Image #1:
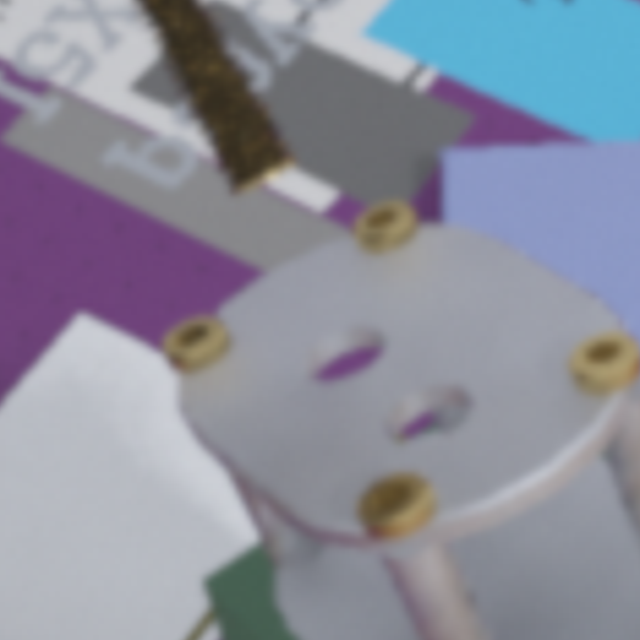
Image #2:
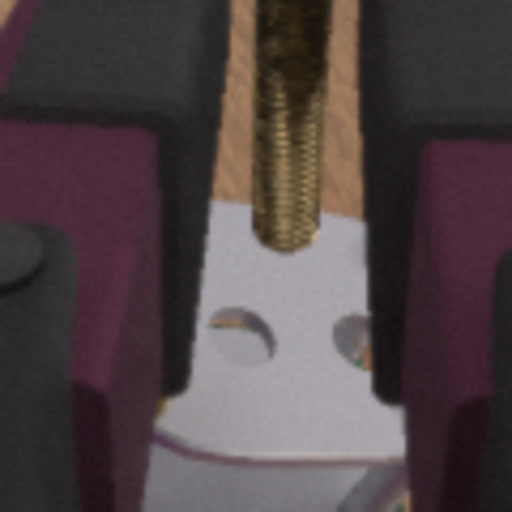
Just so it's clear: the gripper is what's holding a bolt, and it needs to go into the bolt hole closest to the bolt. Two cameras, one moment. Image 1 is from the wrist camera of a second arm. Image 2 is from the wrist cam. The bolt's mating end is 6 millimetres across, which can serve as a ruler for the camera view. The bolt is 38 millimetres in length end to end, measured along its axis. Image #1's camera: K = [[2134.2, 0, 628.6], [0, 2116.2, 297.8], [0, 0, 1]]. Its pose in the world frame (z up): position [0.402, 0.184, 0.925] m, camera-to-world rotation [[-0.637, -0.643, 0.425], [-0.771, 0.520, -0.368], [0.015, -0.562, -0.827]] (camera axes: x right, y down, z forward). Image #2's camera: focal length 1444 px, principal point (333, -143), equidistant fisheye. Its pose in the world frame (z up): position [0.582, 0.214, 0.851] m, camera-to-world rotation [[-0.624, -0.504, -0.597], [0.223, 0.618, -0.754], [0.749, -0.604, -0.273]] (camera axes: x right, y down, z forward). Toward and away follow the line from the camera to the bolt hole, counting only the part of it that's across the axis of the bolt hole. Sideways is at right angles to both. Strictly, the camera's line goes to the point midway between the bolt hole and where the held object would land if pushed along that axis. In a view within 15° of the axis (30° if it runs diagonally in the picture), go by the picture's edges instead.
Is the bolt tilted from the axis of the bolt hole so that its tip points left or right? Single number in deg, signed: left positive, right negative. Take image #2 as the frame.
-18
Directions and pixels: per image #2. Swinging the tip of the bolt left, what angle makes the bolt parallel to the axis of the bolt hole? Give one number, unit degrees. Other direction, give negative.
+18
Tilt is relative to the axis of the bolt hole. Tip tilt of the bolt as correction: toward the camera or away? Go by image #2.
As correction, the tip should be tilted 12° toward the camera.
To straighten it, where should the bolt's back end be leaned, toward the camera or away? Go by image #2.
It should be leaned away from the camera.
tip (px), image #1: (265, 178)
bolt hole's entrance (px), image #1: (344, 353)
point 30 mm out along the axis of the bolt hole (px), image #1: (202, 33)
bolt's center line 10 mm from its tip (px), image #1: (201, 62)
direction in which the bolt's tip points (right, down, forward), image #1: [0.44, 0.87, 0.24]
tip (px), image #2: (285, 228)
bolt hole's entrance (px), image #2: (242, 336)
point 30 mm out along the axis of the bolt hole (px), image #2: (374, 132)
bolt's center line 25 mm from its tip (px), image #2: (292, 22)
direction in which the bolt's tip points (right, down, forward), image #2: [-0.05, 0.80, 0.60]
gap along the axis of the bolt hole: 16 mm
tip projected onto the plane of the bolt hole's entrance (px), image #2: (220, 330)
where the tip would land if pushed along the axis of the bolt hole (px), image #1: (337, 340)
